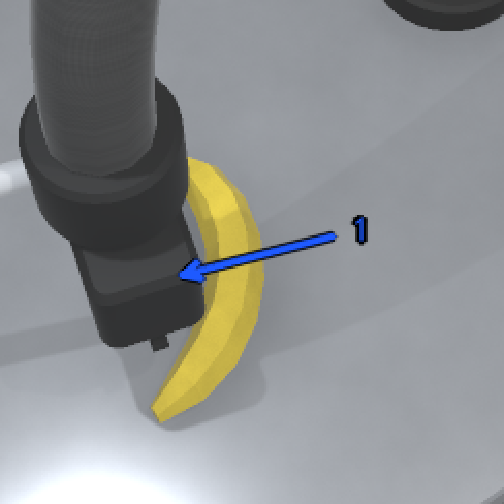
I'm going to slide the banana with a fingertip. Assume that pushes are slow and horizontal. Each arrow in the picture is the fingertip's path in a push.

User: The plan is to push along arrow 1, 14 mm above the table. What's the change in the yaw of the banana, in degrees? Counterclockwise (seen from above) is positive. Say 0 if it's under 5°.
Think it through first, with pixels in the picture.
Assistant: The push goes from (332, 236) to (183, 274).
In the picture, it goes mostly left.
The center of mass is at (218, 277).
The push's line passes above the center of mass.
Pushing left, above the center of mass, turns it counterclockwise.
Answer: 24
